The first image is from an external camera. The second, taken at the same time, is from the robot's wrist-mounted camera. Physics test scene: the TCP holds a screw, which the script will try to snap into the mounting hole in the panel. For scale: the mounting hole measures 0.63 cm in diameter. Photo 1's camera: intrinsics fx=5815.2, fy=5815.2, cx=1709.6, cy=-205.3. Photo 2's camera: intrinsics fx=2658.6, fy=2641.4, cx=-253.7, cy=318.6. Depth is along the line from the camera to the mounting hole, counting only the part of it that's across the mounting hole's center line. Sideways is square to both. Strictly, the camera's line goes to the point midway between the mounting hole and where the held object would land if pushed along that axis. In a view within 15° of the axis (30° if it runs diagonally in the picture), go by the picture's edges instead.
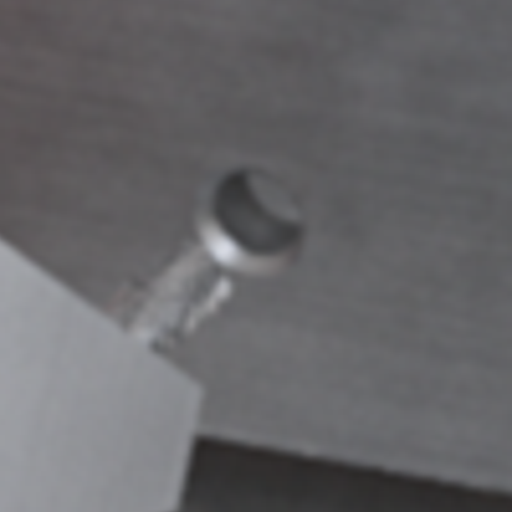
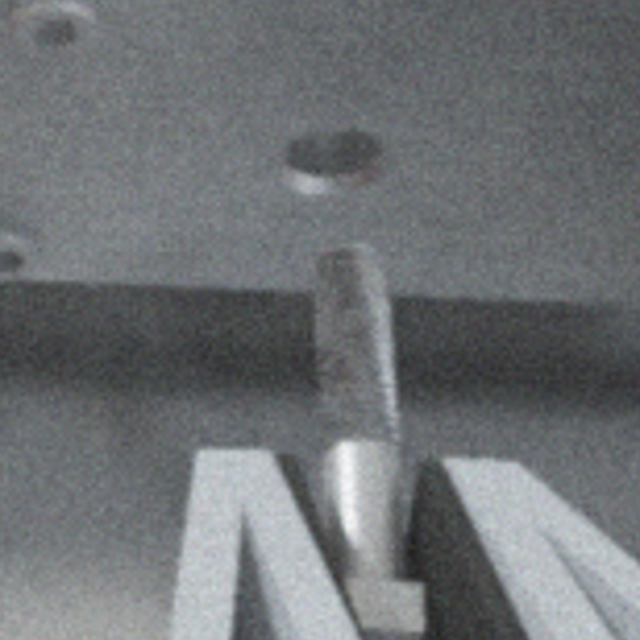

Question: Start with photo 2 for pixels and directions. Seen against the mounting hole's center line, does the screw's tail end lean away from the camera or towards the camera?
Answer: towards
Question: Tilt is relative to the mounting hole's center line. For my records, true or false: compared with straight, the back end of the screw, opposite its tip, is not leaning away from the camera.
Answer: True
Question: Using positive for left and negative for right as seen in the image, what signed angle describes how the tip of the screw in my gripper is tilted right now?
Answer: -2°
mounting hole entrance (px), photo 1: (249, 220)
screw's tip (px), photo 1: (197, 276)
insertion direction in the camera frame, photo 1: [0.23, -0.38, 0.90]
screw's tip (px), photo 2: (350, 262)
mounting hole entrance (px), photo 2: (331, 162)
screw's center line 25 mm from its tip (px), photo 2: (367, 587)
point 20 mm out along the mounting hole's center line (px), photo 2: (358, 412)
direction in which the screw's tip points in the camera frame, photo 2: [0.08, -0.83, 0.55]
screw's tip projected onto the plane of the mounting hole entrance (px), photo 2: (339, 161)
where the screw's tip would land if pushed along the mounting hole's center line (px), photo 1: (256, 218)
